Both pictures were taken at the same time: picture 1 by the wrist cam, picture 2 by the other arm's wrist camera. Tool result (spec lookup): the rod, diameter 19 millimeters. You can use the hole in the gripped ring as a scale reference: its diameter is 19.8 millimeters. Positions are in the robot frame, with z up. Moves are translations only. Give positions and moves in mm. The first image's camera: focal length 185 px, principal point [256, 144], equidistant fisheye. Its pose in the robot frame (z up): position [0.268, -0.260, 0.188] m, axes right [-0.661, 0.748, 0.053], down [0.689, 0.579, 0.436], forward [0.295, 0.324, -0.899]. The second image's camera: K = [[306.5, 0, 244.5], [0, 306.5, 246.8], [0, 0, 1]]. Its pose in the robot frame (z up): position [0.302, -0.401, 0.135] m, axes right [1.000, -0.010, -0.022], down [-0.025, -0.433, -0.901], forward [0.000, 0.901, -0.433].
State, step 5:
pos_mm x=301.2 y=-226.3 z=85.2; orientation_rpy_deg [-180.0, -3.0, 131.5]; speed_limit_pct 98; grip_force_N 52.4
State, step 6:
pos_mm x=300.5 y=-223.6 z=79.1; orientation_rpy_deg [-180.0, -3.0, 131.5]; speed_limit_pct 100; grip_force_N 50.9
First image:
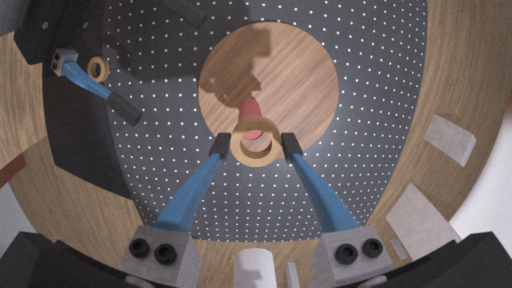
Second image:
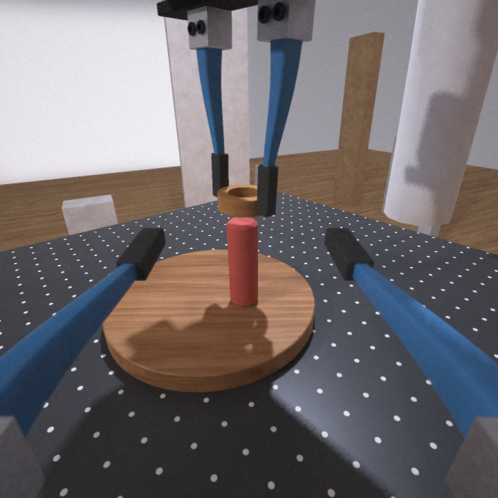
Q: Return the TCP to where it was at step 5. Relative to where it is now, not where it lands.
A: x=0.7 y=-2.7 z=6.1

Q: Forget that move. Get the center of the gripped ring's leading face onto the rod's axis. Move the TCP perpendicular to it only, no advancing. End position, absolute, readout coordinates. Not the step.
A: x=299.0 y=-228.8 z=79.1

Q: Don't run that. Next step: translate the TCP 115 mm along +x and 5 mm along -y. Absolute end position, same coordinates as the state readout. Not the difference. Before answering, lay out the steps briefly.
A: Now at x=300.5 y=-223.6 z=79.1
Move by x=115.0 y=-5.0 z=0.0
x: 300.5 + 115.0 = 415.5
y: -223.6 - 5.0 = -228.6
z: 79.1 + 0.0 = 79.1
=> x=415.5 y=-228.6 z=79.1
